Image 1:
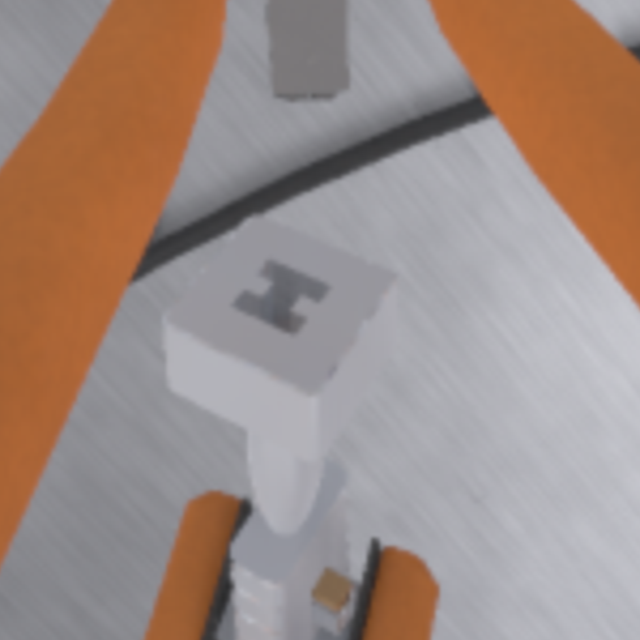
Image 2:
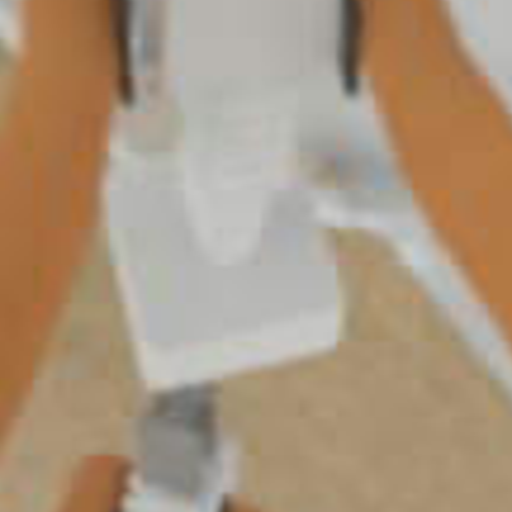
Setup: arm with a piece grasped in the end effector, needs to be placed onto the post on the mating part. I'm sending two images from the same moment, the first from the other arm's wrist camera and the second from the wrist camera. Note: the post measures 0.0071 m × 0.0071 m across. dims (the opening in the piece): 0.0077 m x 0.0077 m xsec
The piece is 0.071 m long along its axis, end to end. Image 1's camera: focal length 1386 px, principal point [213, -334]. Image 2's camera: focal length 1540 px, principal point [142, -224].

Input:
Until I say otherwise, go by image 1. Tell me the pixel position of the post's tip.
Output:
[308, 81]

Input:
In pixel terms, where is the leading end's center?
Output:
[281, 296]

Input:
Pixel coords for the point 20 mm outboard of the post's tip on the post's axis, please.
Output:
[314, 249]

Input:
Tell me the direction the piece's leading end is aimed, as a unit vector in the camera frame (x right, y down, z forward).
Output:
[-0.05, -0.94, -0.34]

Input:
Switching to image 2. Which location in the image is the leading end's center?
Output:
[219, 278]

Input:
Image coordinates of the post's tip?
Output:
[179, 401]

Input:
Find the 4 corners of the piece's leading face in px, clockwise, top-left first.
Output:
[104, 214], [282, 172], [341, 346], [148, 395]

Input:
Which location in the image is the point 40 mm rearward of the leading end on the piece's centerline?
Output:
[228, 45]

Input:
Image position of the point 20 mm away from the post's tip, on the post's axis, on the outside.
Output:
[178, 323]

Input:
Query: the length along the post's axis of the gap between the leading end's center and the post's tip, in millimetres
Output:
27.9 mm

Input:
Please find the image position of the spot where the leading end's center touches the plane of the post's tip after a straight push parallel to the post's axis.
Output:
[215, 393]

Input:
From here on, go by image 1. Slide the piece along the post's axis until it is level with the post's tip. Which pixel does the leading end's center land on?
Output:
[271, 68]

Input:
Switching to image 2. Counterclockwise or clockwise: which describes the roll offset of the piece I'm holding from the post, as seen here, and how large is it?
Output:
Counterclockwise, 34°.

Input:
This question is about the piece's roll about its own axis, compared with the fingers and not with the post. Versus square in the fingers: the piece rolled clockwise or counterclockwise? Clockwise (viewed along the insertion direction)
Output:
Counterclockwise
